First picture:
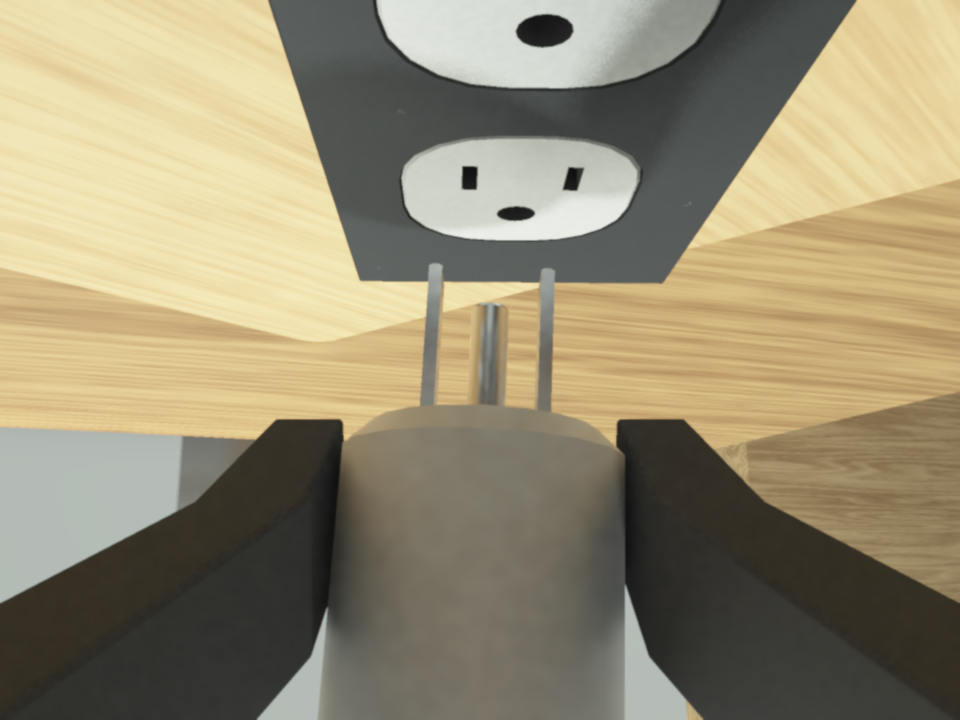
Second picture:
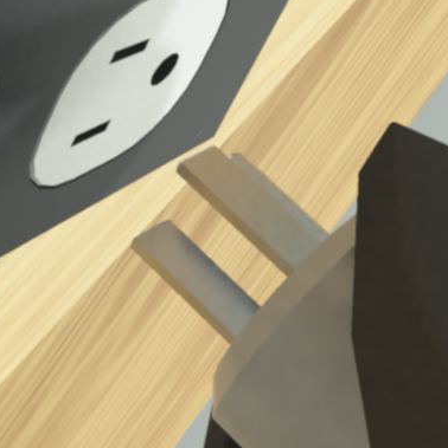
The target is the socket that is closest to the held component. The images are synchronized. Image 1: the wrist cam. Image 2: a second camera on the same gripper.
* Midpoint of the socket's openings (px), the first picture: (518, 195)
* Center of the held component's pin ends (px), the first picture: (491, 290)
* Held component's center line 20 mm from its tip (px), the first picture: (483, 453)
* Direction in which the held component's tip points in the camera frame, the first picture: [0.05, -0.96, 0.28]
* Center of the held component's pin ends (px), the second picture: (197, 179)
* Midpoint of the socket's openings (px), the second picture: (136, 81)
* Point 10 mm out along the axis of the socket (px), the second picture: (198, 131)
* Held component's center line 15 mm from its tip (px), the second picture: (288, 266)
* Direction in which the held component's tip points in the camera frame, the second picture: [-0.74, -0.65, 0.20]
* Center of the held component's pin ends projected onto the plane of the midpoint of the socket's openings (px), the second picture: (111, 110)
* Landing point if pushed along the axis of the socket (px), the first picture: (490, 186)

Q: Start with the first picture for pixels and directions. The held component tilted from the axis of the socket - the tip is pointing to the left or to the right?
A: Right

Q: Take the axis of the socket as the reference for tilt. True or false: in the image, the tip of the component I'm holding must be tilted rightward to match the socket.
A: False

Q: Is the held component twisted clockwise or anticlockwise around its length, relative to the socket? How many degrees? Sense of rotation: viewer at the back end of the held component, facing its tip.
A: 1 deg anticlockwise

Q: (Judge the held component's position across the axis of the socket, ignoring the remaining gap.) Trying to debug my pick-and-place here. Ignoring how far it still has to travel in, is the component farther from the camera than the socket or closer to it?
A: Closer

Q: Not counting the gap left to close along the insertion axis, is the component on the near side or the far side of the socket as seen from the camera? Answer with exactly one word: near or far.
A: near

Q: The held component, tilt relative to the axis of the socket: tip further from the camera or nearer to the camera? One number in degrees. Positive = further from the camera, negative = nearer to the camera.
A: 3

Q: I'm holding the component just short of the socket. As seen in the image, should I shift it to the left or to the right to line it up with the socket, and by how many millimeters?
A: To the right, 3.5 mm

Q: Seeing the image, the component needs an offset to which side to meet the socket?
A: The right

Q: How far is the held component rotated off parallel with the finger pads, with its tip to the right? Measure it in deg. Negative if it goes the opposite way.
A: 3

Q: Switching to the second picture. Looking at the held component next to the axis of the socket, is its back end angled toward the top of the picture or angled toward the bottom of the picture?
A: Down

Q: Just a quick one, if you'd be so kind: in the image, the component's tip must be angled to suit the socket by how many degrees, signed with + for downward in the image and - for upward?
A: +4°
